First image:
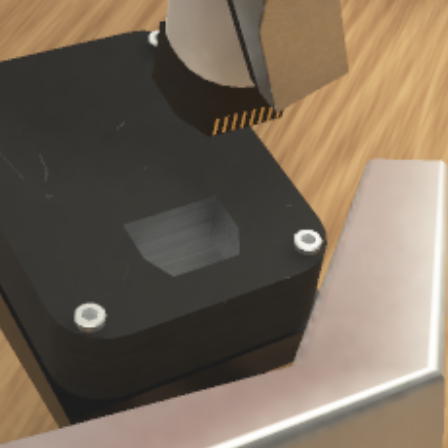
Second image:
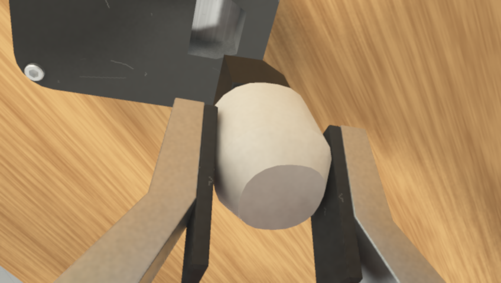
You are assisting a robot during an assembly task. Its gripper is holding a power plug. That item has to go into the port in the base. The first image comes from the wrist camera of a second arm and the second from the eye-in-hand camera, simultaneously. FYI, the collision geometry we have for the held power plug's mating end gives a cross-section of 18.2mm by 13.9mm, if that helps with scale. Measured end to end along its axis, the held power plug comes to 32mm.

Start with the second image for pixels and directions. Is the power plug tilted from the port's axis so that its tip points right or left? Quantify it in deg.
4.9° left
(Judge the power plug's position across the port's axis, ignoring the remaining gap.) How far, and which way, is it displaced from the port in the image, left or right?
4.9 mm right
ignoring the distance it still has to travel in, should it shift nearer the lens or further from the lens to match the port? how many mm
nearer the lens, 0.8 mm
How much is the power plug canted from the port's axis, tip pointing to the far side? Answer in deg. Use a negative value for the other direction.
-0.5
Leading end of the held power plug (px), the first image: [224, 96]
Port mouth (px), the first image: [188, 237]
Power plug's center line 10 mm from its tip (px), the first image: [234, 50]
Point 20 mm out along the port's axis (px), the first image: [196, 158]
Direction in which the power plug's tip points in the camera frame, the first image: [-0.25, 0.59, 0.77]
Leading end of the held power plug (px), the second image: [246, 96]
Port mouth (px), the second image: [217, 29]
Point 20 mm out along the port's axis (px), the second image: [220, 59]
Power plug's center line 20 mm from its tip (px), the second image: [265, 152]
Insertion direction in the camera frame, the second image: [-0.10, -0.60, 0.79]
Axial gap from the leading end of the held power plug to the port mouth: 37.6 mm
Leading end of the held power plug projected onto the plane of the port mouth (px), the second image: [234, 29]
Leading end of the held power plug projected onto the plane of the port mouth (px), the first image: [205, 254]
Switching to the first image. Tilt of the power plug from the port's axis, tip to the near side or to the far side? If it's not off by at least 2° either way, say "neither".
Far side
